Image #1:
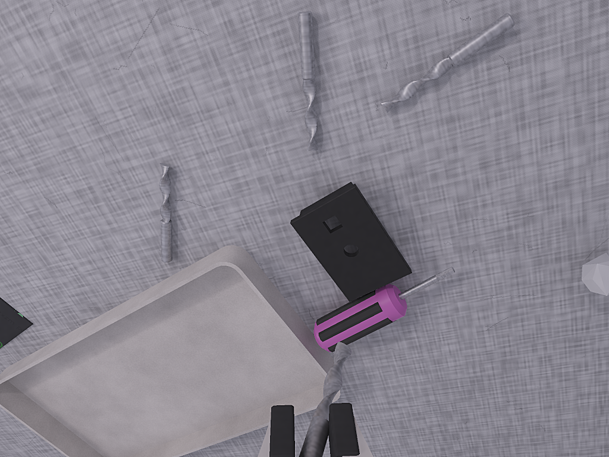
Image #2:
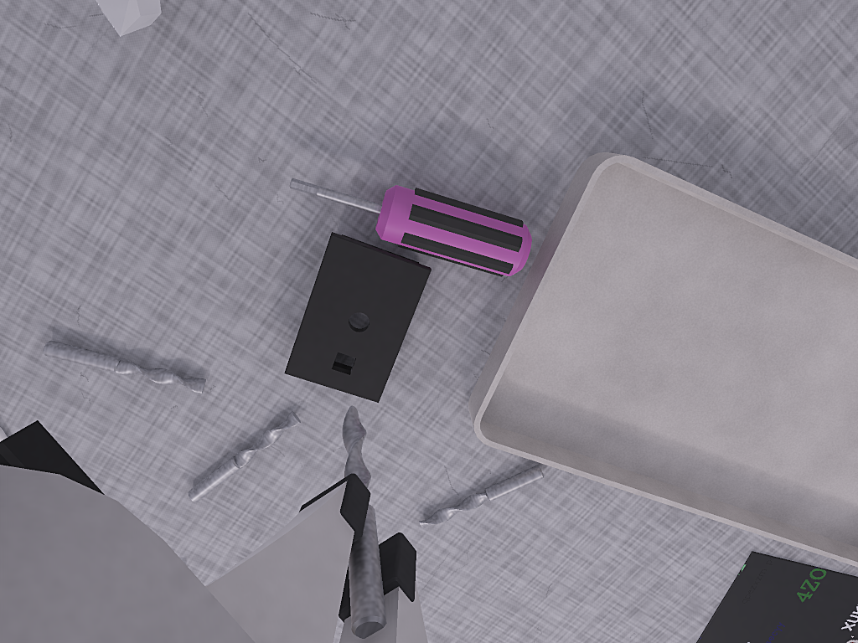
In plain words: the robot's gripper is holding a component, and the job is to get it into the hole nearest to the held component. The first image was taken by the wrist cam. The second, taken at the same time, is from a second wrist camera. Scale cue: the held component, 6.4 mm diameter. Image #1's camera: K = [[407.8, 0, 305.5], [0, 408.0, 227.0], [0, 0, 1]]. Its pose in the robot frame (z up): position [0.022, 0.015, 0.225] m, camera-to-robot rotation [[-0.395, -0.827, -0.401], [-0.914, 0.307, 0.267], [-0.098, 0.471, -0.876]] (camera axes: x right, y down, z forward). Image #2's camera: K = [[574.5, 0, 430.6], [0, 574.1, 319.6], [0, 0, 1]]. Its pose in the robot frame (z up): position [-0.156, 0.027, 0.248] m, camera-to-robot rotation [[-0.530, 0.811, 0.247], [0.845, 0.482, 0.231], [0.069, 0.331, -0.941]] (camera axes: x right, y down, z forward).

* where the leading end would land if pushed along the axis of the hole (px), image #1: (346, 251)
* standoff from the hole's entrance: 70 mm
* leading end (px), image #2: (353, 414)
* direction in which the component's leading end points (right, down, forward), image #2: [-0.16, -0.49, 0.86]
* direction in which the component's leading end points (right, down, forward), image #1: [0.29, -0.44, 0.85]
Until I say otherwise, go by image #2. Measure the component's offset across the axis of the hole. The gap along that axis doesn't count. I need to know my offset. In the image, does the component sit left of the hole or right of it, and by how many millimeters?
Right of it, 2 mm
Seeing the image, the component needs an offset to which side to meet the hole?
The left
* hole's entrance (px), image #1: (351, 250)
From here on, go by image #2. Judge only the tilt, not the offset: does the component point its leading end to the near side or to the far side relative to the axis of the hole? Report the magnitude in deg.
near side, 9°
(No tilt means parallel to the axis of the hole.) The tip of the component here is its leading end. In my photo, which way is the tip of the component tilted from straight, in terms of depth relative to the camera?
Toward the camera
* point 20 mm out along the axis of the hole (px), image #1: (351, 272)
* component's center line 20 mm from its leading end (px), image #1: (332, 387)
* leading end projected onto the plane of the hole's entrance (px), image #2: (363, 326)
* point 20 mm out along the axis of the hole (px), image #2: (356, 341)
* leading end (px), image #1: (344, 347)
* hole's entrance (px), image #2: (359, 322)
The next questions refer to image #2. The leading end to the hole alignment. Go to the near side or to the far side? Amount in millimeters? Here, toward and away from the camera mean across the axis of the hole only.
near side, 2 mm
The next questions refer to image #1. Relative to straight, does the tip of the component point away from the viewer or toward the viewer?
away
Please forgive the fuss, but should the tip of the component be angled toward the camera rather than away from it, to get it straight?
Yes
